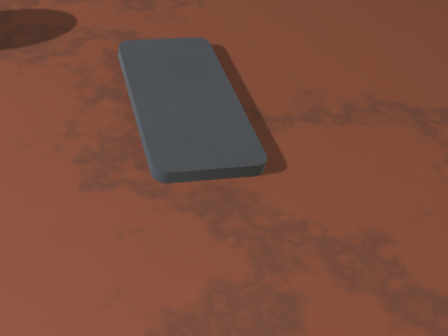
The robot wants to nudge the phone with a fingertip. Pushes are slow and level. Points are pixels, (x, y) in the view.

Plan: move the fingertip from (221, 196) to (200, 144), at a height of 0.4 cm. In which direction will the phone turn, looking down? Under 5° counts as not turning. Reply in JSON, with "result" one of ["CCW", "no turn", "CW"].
{"result": "no turn"}

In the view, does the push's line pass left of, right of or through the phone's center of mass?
Through it

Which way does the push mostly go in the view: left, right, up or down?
up
